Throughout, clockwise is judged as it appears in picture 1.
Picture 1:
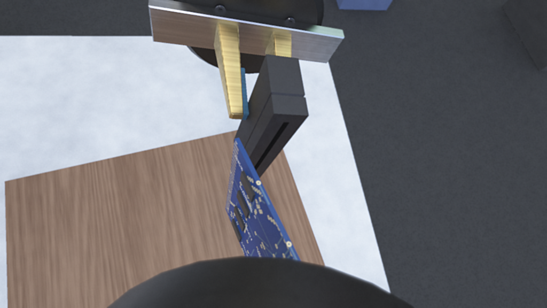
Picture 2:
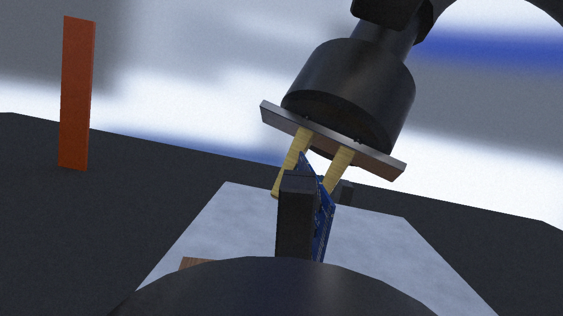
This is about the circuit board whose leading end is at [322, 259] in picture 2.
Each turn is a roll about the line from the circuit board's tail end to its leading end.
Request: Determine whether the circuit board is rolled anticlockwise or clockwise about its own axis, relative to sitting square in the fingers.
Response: Clockwise
